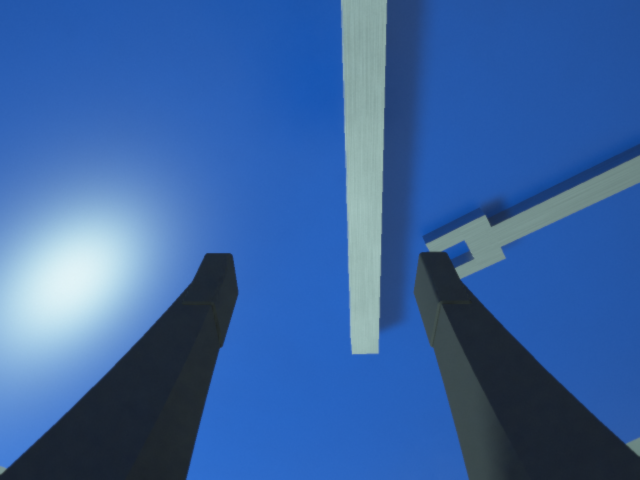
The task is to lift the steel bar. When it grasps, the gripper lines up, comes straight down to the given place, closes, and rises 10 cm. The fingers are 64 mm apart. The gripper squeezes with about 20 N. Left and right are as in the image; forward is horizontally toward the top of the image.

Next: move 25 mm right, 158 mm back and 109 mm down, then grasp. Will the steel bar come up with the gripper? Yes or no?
No

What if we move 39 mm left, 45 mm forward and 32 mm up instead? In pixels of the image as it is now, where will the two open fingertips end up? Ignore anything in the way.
(14, 198) and (297, 196)

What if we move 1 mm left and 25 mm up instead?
(215, 322) and (427, 321)

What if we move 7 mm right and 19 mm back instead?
(260, 313) and (428, 313)

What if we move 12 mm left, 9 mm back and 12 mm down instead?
(215, 274) and (376, 274)
